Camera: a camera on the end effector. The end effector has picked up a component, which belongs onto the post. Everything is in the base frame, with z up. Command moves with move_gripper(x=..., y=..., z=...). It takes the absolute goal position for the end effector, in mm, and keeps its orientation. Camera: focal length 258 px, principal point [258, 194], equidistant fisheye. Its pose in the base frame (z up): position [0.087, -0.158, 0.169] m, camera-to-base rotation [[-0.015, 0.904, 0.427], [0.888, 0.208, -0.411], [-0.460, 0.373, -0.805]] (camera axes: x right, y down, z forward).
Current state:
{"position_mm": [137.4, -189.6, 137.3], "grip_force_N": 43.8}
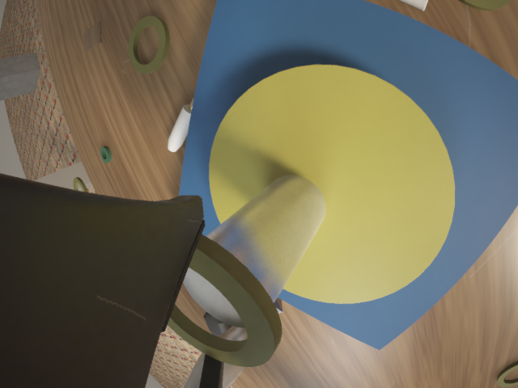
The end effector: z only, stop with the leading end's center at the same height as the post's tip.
move_gripper(x=137.4, y=-189.6, z=135.2)
